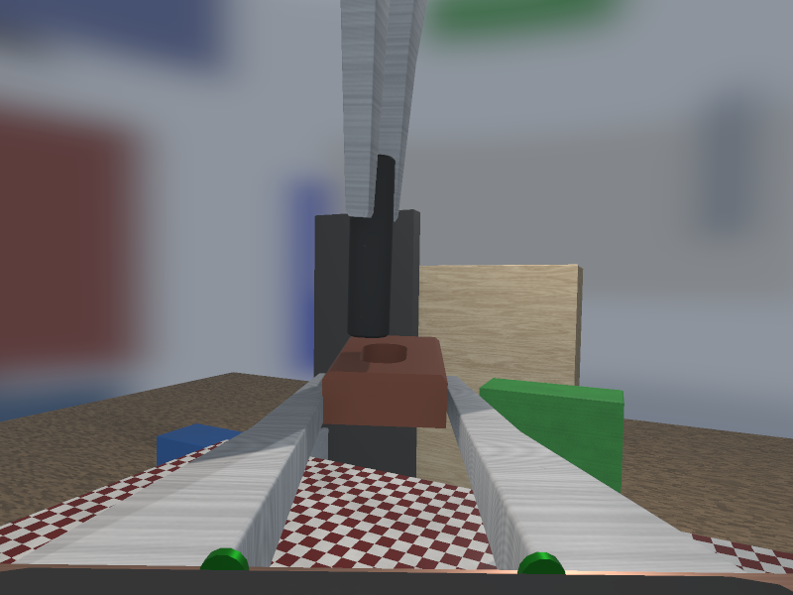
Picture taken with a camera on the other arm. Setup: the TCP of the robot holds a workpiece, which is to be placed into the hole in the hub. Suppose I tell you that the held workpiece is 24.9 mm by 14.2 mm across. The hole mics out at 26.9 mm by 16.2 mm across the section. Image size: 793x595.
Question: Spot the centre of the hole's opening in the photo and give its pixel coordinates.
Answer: (383, 352)
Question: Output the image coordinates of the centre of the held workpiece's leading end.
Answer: (368, 331)
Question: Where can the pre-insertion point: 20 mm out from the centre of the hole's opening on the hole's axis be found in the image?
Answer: (384, 296)
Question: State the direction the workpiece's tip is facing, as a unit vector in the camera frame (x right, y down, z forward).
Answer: [-0.04, 0.99, 0.12]
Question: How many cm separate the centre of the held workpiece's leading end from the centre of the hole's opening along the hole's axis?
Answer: 0.7 cm
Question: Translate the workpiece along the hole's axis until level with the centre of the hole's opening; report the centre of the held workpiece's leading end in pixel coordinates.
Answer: (368, 352)
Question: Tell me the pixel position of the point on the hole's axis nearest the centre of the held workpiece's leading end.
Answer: (384, 332)
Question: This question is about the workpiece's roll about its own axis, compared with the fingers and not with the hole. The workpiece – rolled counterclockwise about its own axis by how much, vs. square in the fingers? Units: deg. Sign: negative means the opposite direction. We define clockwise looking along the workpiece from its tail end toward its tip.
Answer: 16
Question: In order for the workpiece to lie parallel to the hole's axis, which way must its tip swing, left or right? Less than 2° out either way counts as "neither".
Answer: neither
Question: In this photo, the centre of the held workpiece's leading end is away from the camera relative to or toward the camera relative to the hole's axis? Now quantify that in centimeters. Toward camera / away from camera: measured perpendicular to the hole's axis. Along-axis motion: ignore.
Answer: 0.0 cm
